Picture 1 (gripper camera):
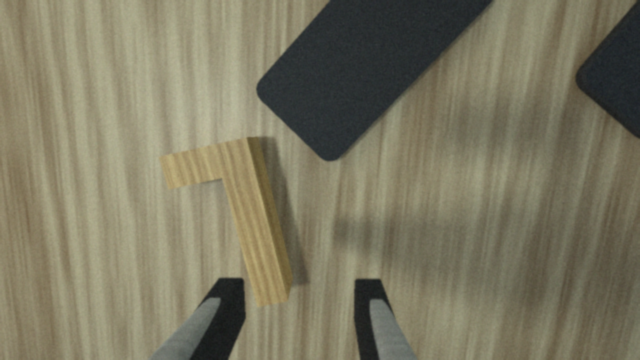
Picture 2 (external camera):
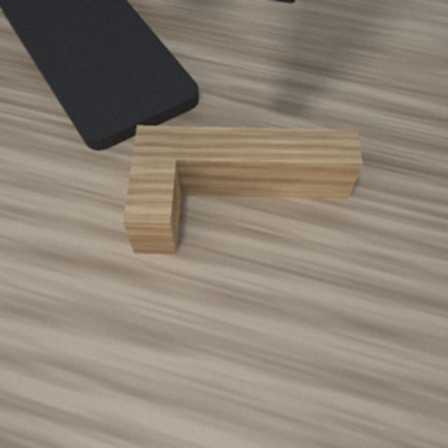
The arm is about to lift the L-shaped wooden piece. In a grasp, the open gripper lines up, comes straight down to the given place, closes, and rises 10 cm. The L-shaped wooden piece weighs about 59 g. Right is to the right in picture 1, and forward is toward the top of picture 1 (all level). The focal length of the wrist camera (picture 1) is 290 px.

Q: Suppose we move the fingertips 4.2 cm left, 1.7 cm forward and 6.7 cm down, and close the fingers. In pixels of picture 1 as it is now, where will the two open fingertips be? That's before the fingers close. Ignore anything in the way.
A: (204, 210) and (273, 210)

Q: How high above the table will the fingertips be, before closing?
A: 4.0 cm

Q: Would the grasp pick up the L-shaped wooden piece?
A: No
